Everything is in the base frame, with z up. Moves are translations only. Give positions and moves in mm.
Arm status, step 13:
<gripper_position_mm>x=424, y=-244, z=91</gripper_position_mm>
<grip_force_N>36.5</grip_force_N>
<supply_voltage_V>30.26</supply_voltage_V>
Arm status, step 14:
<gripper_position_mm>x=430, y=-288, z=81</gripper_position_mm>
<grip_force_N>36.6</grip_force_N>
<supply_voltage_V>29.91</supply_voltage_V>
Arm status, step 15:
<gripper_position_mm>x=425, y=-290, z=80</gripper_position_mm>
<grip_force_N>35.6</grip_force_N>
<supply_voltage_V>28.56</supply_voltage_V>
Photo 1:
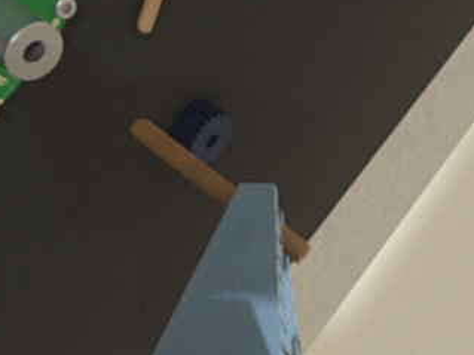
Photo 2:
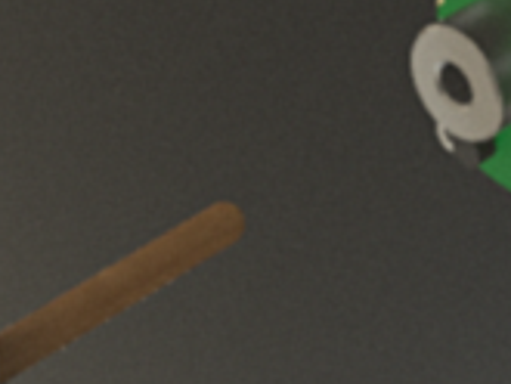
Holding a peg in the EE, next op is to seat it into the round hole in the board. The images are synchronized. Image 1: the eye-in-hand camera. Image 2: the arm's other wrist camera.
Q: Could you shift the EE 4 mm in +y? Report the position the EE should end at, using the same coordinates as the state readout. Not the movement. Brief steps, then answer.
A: Now at x=425, y=-290, z=80
Move by x=0, y=4, z=0
x: 425 + 0 = 425
y: -290 + 4 = -286
z: 80 + 0 = 80
Answer: x=425, y=-286, z=80
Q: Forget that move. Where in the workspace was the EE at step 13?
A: x=424, y=-244, z=91
